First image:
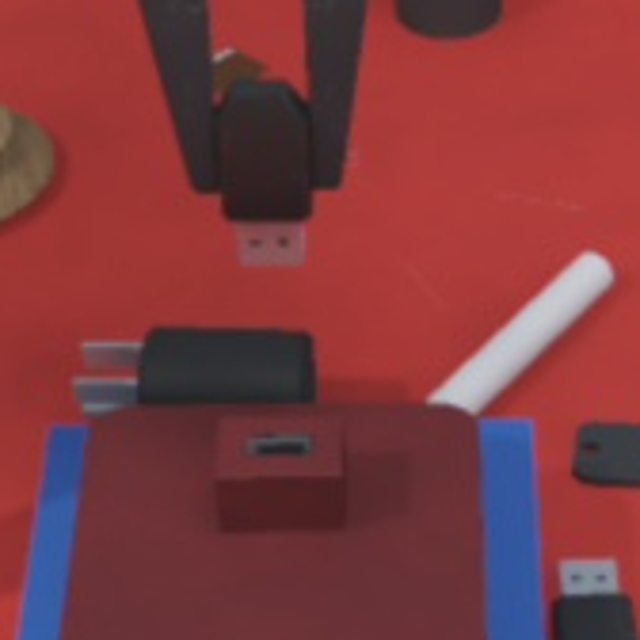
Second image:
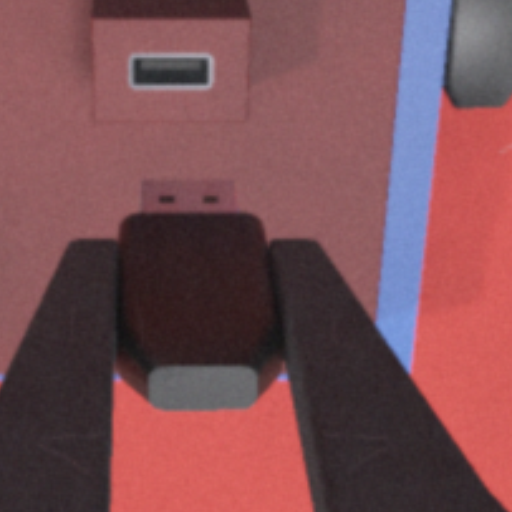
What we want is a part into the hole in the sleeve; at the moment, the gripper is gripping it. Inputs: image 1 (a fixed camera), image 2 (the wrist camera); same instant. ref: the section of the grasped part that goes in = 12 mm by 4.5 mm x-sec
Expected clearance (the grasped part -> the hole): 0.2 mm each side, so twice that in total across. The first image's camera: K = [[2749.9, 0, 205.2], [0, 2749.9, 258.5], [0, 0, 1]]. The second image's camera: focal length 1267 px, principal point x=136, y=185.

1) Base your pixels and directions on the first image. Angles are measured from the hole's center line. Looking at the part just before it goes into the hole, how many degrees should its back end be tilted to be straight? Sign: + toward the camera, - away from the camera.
-2.8°

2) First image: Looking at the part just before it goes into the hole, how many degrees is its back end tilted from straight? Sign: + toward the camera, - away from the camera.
+2.8°

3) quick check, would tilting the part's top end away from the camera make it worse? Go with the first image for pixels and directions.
no

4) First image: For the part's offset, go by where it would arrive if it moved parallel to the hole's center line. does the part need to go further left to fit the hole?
yes

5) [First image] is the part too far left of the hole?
no
